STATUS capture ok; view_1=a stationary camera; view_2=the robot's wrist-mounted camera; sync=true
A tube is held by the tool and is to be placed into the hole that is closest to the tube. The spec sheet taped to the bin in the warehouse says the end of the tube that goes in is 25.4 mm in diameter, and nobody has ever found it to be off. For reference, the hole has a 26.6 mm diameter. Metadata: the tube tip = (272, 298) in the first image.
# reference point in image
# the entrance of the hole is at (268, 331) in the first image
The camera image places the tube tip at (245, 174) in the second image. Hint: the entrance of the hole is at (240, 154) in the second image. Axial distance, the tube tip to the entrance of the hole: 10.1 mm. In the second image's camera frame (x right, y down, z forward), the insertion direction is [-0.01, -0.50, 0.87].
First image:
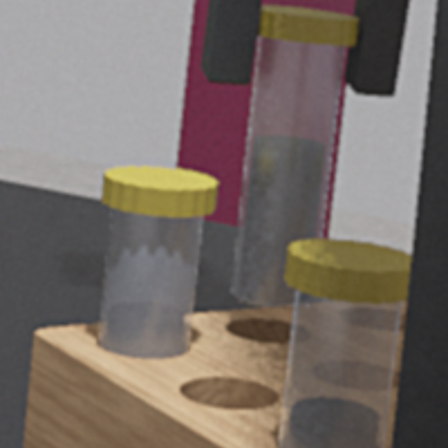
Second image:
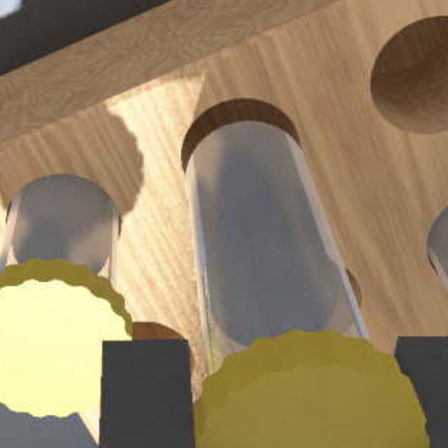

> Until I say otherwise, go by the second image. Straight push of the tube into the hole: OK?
Yes. It's lined up and straight, so guide it straight in.
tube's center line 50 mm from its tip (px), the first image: (291, 136)
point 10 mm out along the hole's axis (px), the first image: (272, 299)
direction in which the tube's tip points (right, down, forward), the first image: [-0.12, 0.99, 0.11]
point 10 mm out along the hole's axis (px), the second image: (245, 174)
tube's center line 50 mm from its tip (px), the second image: (275, 304)
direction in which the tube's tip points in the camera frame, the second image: [-0.01, -0.50, 0.87]
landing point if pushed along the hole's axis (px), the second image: (240, 154)
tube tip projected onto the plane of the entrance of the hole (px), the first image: (268, 331)
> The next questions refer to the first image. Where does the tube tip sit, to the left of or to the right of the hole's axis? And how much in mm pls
0.0 mm
